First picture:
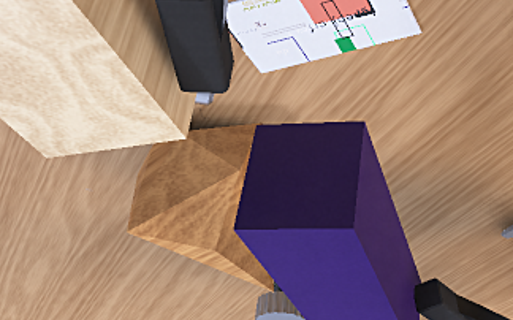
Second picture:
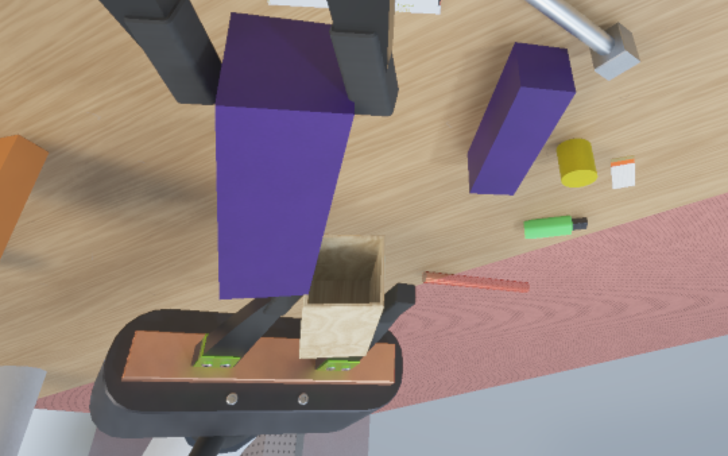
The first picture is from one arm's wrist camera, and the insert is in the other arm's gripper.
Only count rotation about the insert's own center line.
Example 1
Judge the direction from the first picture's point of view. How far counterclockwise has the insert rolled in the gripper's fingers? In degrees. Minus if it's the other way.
-14.3
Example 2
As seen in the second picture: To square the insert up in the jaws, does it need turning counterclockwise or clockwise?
clockwise
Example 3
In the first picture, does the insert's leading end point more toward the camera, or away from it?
toward
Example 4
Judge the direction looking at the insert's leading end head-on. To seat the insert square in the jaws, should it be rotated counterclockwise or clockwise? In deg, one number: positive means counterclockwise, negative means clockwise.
14.3
